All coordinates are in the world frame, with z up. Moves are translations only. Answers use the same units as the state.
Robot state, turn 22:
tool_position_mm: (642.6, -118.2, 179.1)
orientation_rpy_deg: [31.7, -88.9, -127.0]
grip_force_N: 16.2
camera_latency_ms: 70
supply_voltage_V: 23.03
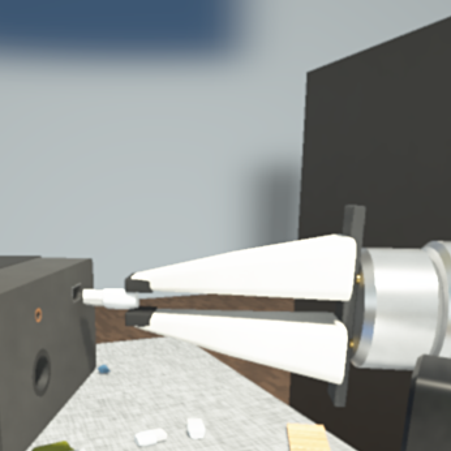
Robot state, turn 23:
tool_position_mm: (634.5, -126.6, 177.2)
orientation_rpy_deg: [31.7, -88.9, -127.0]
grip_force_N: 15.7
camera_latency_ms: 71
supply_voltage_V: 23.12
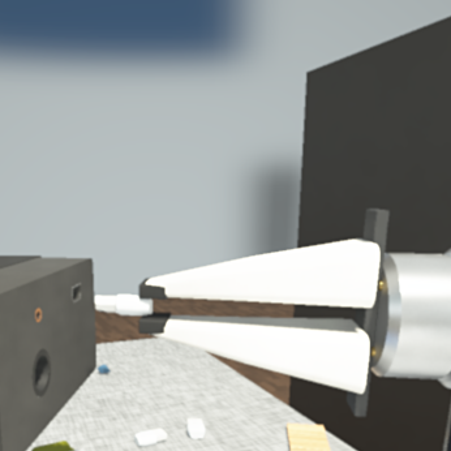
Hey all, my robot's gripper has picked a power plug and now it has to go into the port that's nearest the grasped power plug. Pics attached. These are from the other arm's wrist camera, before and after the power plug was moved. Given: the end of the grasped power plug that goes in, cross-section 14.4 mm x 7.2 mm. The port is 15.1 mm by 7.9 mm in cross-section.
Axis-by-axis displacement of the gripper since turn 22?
(-8.1, -8.4, -1.9)
